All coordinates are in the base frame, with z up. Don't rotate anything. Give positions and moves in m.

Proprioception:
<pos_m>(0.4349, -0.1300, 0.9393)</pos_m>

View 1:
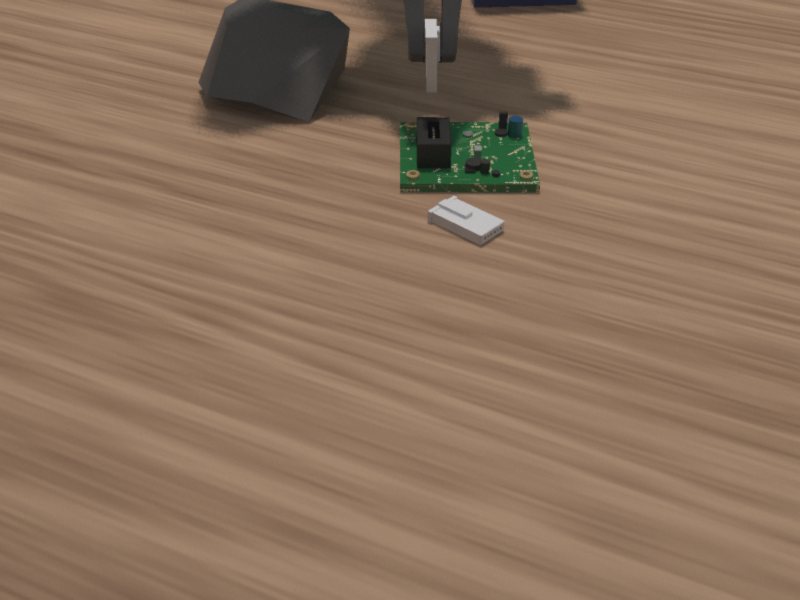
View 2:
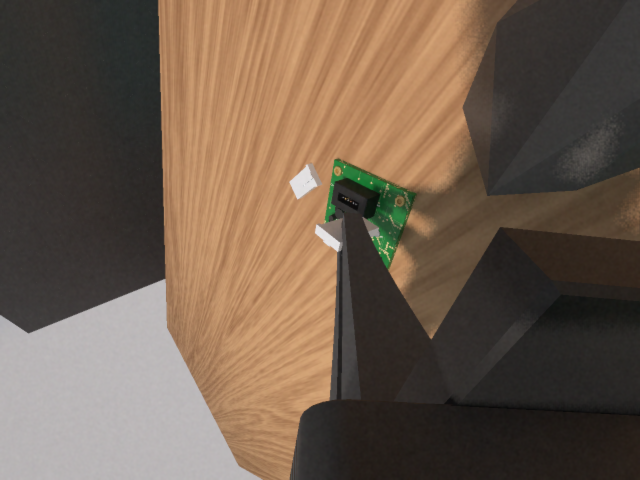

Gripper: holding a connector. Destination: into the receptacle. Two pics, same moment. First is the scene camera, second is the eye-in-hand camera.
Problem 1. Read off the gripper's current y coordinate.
-0.1300
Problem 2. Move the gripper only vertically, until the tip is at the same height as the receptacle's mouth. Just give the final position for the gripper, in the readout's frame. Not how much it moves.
(0.4349, -0.1300, 0.9282)
